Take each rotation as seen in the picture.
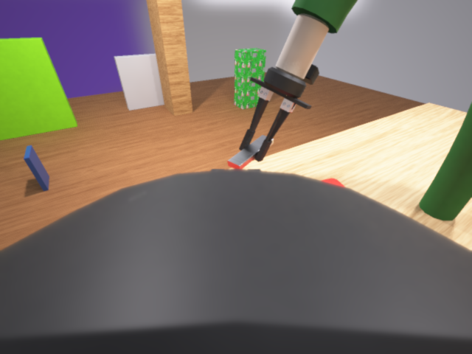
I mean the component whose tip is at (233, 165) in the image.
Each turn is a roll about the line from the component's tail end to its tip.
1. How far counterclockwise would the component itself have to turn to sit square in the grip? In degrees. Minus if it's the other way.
-12.6
